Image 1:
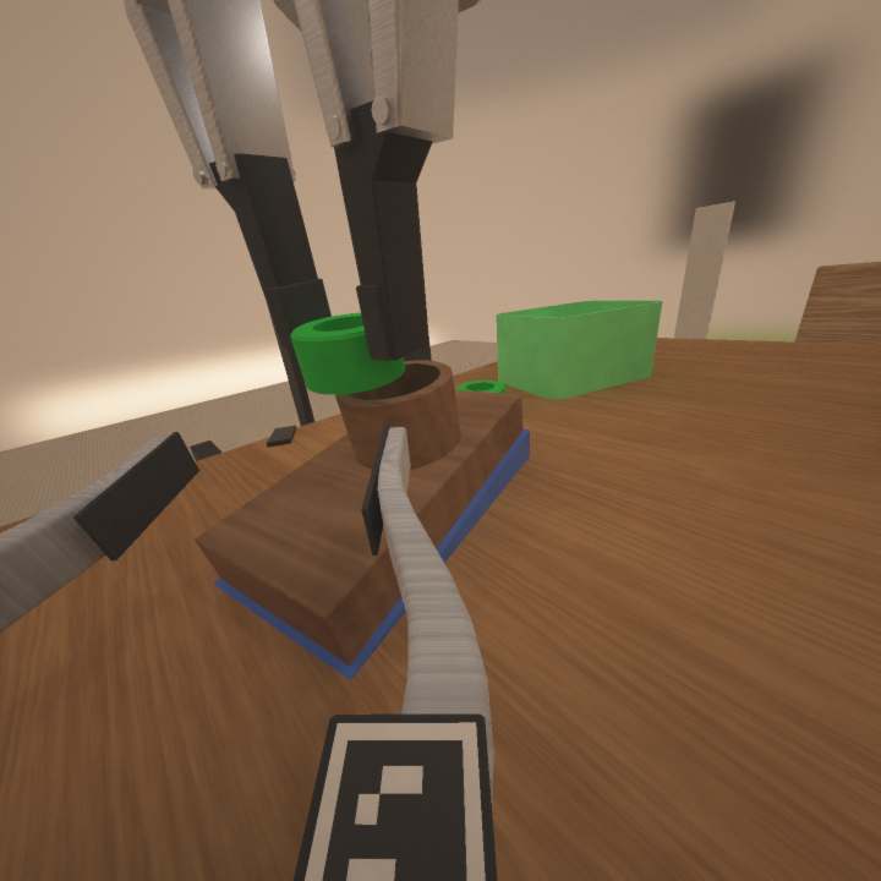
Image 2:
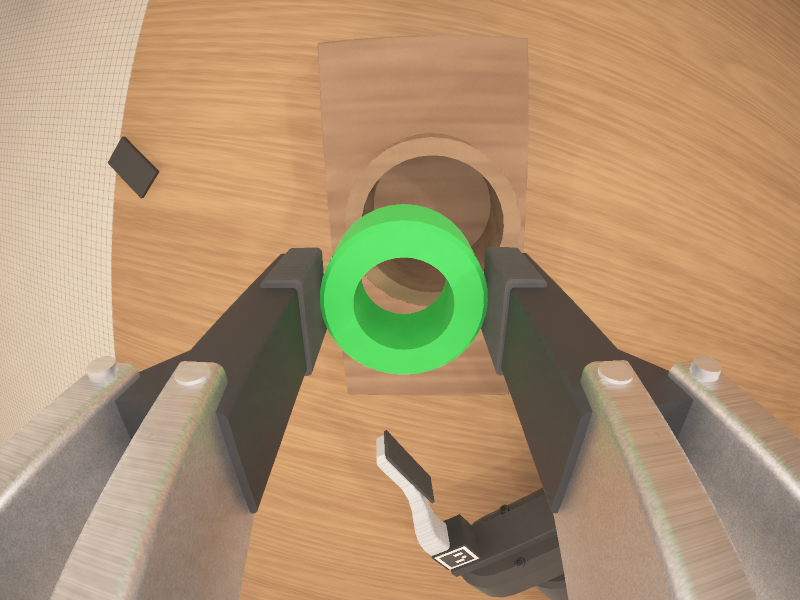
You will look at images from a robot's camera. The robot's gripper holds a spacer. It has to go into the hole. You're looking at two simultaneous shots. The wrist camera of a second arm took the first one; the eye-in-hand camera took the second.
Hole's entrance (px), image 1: x=393, y=379
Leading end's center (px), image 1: x=356, y=374
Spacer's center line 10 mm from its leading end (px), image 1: x=350, y=349
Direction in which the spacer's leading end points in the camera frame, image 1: [0.10, 0.85, 0.51]
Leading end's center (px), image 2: x=403, y=275
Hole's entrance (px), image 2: x=432, y=226
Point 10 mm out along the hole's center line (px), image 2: x=433, y=236
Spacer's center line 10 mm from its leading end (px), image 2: x=403, y=289
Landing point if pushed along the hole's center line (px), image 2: x=405, y=266
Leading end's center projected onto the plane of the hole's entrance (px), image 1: x=360, y=389
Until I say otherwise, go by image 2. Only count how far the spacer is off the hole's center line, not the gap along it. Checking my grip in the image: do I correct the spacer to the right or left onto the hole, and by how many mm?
Right, 6.8 mm
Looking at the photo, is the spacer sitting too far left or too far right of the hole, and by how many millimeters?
Too far left, 6.8 mm
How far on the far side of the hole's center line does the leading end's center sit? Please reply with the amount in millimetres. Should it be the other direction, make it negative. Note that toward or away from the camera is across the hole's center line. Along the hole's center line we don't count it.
12.5
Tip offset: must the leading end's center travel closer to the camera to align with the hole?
Yes
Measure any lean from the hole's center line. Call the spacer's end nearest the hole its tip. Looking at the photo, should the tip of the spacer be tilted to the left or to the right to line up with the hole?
To the right.
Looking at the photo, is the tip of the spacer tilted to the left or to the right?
To the left.
